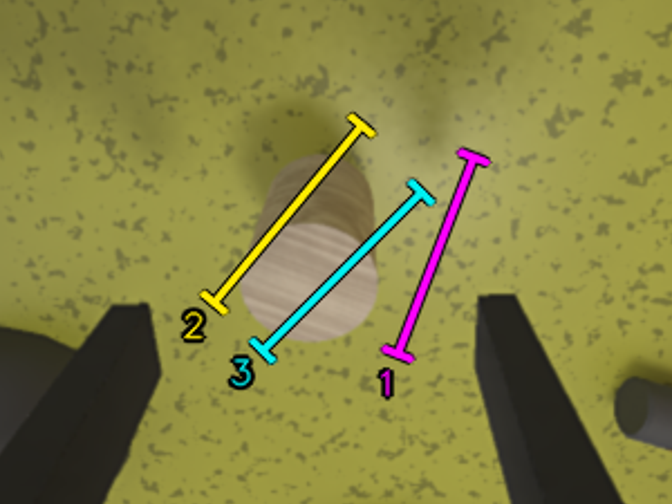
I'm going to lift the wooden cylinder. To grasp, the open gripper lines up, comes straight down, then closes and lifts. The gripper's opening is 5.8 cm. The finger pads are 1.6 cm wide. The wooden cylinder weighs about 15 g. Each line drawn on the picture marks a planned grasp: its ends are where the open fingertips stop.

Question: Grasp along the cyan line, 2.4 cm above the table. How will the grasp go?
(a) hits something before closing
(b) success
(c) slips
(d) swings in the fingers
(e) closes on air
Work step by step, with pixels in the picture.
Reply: Open fingertips: (262, 350) and (421, 192)
Way in: clear.
The fingers overlap it by 1.5 cm from their tips.
Width at the pads: 2.8 cm
Once gripped, the pads press on it about 5° from head-on.
Weight: about 15 g
Center of mass: (315, 239), 0.9 cm horizontally from the middle of where it's gripped
The pads can hold that.
Answer: b
